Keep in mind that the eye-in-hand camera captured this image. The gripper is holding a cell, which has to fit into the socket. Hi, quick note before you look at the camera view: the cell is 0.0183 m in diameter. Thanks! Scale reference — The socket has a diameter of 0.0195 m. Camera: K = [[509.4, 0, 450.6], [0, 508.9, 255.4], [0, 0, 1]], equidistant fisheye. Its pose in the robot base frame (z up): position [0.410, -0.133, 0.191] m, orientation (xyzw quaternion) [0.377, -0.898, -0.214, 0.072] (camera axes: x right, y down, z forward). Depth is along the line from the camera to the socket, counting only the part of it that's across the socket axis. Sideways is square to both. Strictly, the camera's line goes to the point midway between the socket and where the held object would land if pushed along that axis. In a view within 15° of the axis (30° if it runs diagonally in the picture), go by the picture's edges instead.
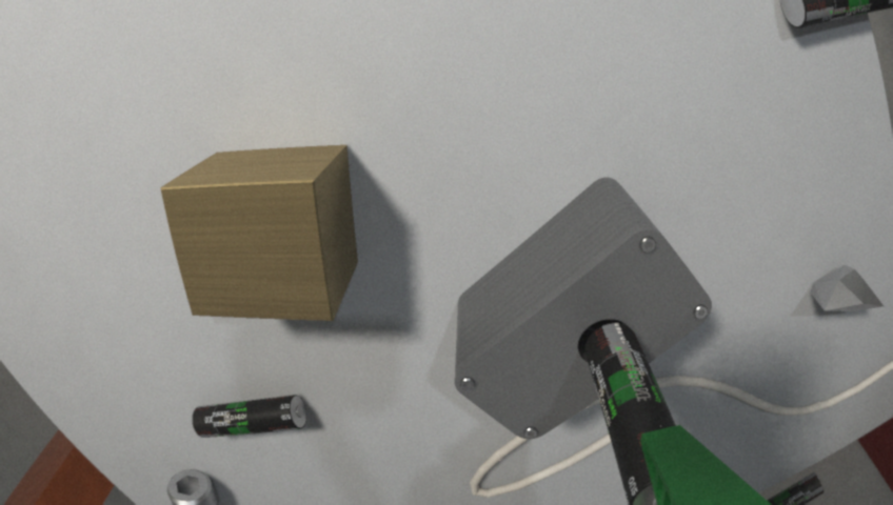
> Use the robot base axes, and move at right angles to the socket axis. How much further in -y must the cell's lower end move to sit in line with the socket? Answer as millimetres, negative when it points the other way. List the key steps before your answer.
Move right ≈ -1.4 mm, along [-0.32, -0.95, 0.00]
Move away from the camera ≈ -0.4 mm, along [-0.95, 0.32, 0.00]
y: -1.4 × -0.95 + -0.4 × 0.32 = 1.2 mm
Answer: -1.2
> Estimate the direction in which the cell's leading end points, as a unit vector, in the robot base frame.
[0.00, 0.00, -1.00]
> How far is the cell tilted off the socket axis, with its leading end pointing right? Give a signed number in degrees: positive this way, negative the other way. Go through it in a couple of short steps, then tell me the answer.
Leading end at [610, 345]
30 mm back along its center line: [632, 404]
If it were straight, that would be at [632, 404]
The difference has a component of 0.0 px left
At about 3.41 px/mm, that's 0.0 / 3.41 = 0.0 mm
Its rear end leans asin(0.0 / 30) = 0° that way
Answer: 0
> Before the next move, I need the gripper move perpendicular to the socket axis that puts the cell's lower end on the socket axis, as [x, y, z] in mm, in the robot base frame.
[0.9, 1.2, 0.0]
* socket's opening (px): [605, 342]
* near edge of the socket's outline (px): [597, 321]
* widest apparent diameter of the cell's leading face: 53 px
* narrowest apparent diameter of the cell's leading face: 41 px
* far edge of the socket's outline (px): [613, 362]
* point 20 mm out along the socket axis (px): [619, 380]
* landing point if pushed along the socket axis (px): [609, 342]
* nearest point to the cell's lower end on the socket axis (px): [606, 345]
